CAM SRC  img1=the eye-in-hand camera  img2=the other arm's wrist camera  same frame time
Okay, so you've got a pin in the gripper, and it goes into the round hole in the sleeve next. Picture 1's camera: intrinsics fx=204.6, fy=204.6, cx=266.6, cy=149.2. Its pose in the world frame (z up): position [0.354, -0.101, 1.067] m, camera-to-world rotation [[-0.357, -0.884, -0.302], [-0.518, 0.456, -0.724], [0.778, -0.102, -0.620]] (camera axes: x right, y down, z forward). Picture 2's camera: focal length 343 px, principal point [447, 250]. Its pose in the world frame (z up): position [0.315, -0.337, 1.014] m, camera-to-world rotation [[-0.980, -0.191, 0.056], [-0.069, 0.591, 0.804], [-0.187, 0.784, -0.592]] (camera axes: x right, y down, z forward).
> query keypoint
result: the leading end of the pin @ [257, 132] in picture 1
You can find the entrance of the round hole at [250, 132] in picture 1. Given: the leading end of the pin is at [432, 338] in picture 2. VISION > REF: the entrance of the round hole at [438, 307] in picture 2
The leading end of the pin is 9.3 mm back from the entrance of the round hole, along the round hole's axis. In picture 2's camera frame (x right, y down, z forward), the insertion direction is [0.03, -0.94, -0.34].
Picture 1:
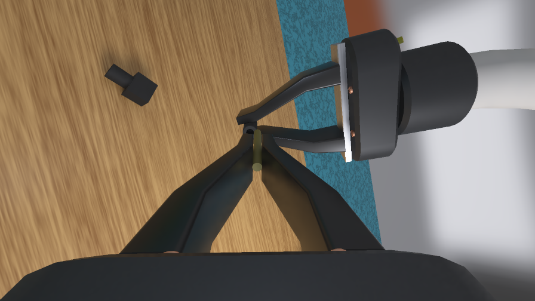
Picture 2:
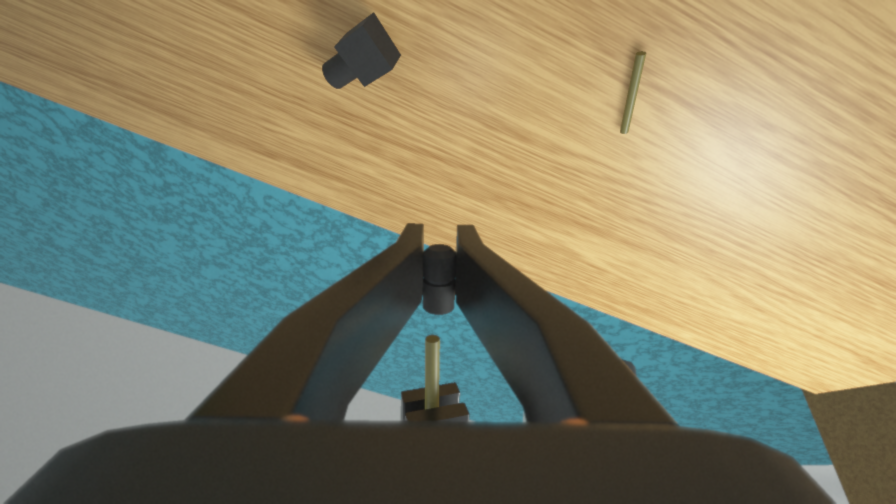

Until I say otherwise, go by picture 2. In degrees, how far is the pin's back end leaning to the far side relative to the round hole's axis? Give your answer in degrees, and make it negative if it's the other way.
0
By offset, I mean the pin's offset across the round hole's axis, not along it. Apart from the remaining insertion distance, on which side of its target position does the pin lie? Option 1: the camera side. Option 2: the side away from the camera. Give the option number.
1
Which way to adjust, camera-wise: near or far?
Far.
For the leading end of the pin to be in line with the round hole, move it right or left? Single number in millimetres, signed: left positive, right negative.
-2.0
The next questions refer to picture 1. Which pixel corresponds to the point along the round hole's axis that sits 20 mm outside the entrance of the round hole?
[249, 142]
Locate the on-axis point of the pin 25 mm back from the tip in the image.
[257, 146]
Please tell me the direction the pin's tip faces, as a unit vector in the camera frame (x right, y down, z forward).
[-0.04, -0.45, 0.89]
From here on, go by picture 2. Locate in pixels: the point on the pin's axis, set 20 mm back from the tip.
[432, 382]
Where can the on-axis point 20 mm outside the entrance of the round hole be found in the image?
[437, 351]
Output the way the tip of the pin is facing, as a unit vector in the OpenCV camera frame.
[0.02, -0.94, -0.34]
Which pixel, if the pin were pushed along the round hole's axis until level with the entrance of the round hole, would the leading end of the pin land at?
[432, 316]
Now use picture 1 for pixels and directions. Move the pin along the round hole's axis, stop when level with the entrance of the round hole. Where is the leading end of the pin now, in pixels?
[257, 128]
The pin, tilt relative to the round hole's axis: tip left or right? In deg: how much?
0°
